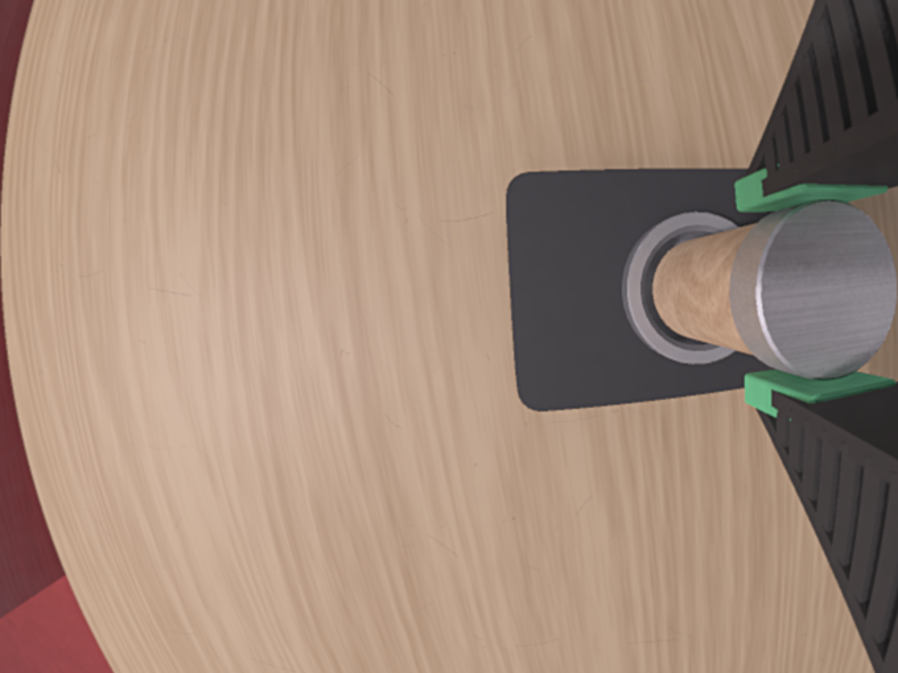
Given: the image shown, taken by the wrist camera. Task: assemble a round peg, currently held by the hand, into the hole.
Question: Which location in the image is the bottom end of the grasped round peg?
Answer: (700,288)
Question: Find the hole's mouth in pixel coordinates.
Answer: (701,288)
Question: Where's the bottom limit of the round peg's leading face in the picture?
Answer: (698,338)
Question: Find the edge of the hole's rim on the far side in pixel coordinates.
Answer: (752,288)
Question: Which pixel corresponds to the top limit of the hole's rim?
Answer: (701,230)
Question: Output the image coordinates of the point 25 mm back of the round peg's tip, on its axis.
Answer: (744,289)
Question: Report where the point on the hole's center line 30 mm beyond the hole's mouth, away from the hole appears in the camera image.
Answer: (754,288)
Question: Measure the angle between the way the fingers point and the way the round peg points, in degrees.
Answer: 0
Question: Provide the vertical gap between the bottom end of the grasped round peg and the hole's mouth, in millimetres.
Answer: 4
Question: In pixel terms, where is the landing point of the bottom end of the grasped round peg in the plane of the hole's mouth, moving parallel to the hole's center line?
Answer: (694,288)
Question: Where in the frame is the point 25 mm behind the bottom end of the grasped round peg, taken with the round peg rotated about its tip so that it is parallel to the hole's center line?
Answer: (744,289)
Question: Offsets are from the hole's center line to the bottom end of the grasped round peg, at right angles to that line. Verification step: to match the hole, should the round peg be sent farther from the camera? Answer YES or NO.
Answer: YES
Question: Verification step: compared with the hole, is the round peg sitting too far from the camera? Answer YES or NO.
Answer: NO
